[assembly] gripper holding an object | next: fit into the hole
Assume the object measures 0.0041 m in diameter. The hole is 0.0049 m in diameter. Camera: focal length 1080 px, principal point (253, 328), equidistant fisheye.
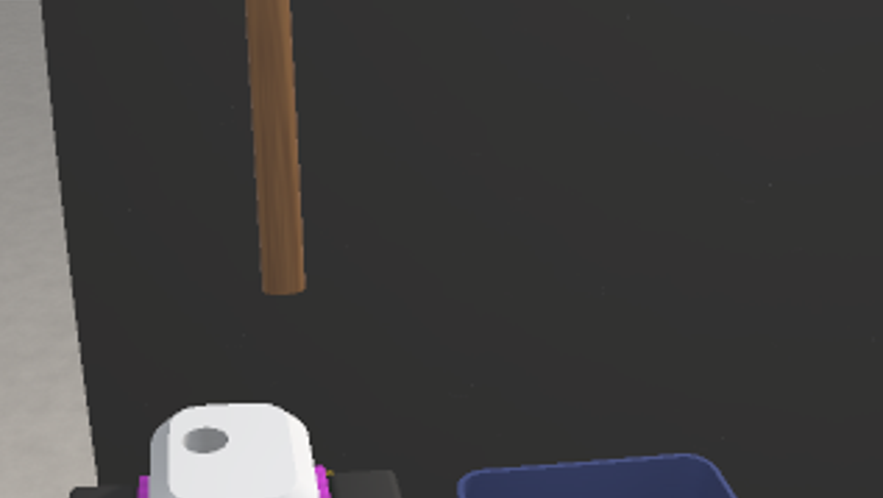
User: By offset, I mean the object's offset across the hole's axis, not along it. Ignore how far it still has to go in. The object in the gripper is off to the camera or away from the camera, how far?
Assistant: To the camera, 2 mm.
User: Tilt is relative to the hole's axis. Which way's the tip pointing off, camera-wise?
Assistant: Toward the camera.
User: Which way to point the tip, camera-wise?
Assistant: Away from the camera.
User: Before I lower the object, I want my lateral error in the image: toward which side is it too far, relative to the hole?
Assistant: The right.
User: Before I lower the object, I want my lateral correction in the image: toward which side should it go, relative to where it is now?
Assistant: The left.
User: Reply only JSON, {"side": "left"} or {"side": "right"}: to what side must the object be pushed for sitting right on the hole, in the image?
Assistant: {"side": "left"}
